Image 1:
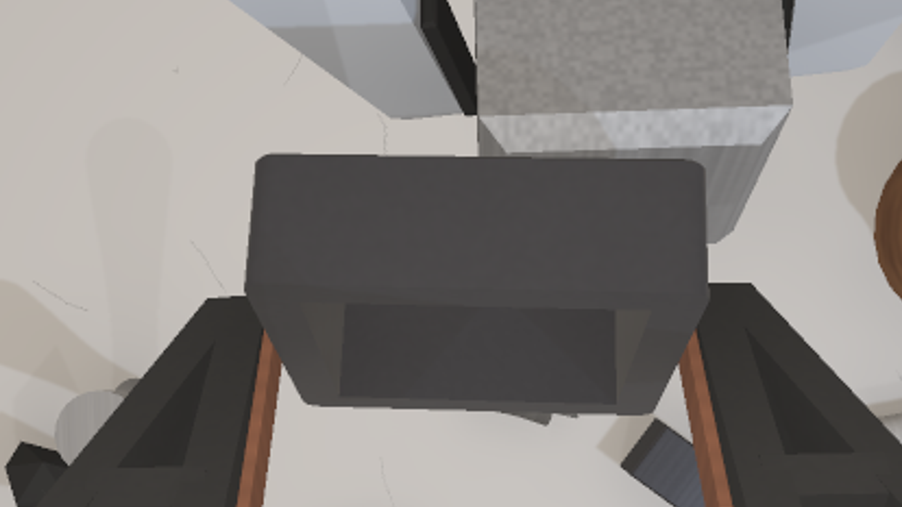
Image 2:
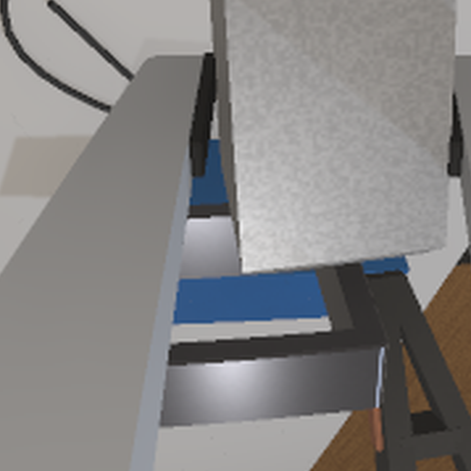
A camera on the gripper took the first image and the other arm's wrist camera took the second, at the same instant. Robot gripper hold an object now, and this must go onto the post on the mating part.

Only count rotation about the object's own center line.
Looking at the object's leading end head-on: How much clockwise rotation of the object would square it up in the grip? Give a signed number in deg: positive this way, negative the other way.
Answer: 0

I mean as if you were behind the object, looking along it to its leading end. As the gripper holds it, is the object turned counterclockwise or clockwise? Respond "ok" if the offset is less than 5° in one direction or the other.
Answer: ok
